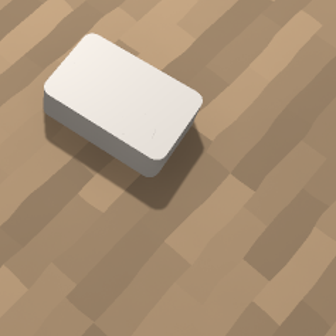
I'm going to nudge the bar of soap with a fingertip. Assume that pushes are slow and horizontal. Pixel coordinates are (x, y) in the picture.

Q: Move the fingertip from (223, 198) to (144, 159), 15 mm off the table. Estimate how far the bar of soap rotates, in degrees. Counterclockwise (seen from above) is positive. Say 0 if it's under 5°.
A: -18
